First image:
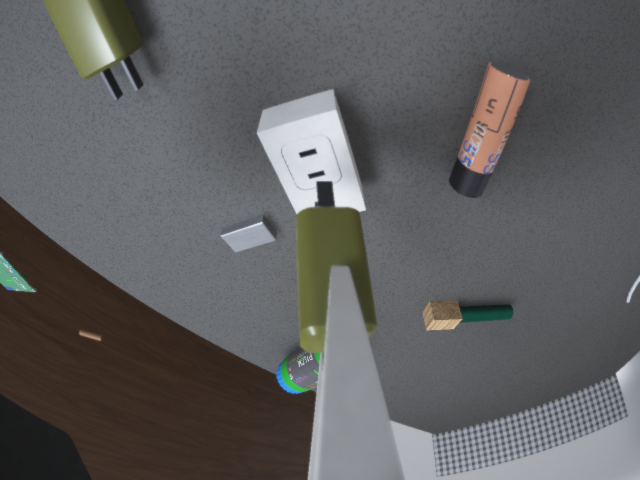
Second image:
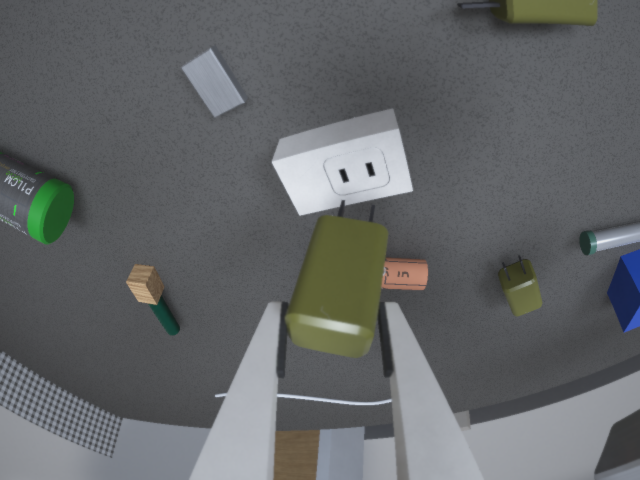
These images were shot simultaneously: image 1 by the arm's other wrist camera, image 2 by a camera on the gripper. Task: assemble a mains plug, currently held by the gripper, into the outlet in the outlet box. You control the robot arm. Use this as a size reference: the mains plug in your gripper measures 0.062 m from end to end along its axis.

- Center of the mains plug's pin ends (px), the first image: (322, 191)
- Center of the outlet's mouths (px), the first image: (312, 164)
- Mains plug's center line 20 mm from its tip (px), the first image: (326, 232)
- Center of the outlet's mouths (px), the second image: (357, 172)
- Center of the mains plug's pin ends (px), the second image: (357, 207)
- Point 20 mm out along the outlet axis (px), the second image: (357, 199)
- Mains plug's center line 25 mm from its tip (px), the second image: (348, 252)
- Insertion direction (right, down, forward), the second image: [0.07, -0.72, 0.69]
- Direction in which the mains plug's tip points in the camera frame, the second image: [0.22, -0.74, 0.64]
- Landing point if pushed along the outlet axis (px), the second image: (357, 180)
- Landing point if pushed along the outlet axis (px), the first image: (321, 163)

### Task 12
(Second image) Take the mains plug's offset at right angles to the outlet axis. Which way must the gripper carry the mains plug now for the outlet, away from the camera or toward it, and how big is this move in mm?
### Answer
Toward the camera, 4.3 mm.

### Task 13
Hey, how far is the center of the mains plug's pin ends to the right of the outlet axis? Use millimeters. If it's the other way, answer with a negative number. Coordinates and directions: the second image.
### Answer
0.0

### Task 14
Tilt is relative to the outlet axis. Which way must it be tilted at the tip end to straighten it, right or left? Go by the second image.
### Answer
left

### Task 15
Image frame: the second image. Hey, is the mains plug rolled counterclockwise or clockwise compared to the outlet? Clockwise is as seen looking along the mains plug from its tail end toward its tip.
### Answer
Clockwise

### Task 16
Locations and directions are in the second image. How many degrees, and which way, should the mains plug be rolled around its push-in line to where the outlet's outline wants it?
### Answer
20° counterclockwise.

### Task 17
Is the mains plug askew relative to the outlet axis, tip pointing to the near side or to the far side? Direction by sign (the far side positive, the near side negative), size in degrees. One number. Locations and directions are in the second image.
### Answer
-2

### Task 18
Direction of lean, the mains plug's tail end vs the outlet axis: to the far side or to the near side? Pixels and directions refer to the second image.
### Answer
Far side
